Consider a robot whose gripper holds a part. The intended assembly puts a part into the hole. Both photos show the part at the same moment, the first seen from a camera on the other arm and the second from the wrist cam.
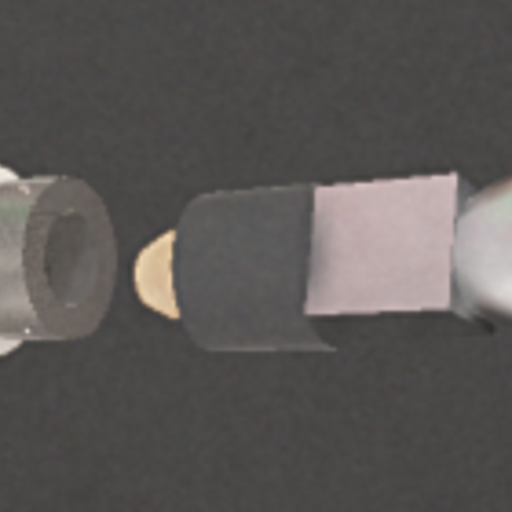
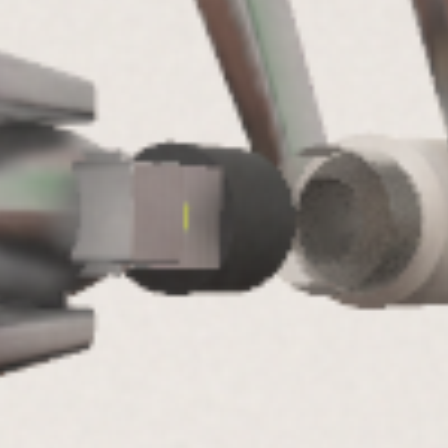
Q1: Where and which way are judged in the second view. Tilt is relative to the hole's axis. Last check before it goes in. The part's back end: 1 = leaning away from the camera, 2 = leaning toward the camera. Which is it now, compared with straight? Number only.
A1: 2
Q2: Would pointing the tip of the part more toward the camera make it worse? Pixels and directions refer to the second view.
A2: No
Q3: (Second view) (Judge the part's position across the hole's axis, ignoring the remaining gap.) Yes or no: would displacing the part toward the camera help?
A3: Yes
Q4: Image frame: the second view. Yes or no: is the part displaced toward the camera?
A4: No
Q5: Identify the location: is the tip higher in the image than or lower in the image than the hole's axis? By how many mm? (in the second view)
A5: 0 mm
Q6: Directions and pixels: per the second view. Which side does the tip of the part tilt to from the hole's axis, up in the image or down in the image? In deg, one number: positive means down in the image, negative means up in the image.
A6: 1
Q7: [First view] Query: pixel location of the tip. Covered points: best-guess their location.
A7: (151, 276)
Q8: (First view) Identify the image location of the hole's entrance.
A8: (71, 258)
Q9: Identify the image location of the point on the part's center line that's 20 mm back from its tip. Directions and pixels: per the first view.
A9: (362, 263)
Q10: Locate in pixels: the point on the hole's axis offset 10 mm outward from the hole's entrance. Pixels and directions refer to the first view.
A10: (165, 255)
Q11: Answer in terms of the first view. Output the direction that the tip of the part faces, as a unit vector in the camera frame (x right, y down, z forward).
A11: [-0.77, 0.04, 0.64]
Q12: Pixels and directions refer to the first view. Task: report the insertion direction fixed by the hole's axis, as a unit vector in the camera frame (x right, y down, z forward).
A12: [-0.77, 0.00, 0.64]
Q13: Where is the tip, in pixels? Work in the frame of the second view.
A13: (262, 222)
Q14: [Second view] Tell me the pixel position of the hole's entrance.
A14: (323, 220)
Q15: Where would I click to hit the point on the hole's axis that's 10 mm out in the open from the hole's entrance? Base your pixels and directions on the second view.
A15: (272, 219)
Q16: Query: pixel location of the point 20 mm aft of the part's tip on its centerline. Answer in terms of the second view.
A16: (154, 217)
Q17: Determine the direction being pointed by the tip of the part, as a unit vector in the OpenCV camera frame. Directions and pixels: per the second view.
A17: [0.52, -0.02, 0.85]
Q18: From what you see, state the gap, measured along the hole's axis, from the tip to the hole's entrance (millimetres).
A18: 9
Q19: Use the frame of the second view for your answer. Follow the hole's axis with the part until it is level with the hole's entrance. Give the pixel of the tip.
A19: (307, 222)
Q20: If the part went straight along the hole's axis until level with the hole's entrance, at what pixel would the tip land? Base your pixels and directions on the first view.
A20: (69, 278)
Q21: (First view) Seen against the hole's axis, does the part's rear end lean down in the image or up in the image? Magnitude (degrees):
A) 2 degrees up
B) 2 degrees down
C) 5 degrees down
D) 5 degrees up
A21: A
